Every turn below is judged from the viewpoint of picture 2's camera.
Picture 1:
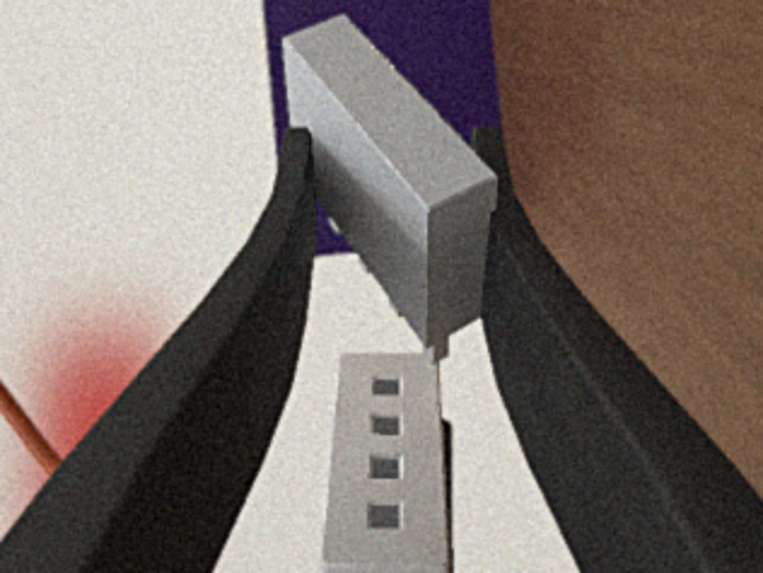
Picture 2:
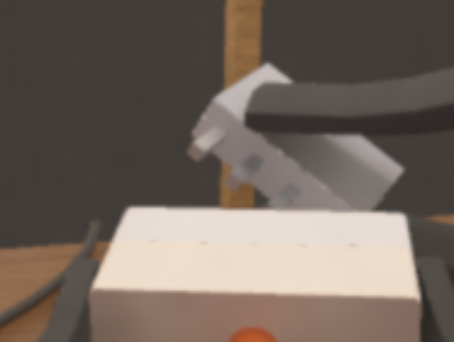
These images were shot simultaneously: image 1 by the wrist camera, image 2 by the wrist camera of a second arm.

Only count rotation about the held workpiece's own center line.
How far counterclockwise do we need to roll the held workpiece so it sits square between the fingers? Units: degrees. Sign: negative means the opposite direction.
31.8
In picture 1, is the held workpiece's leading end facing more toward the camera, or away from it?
Away
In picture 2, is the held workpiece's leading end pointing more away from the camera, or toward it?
Toward
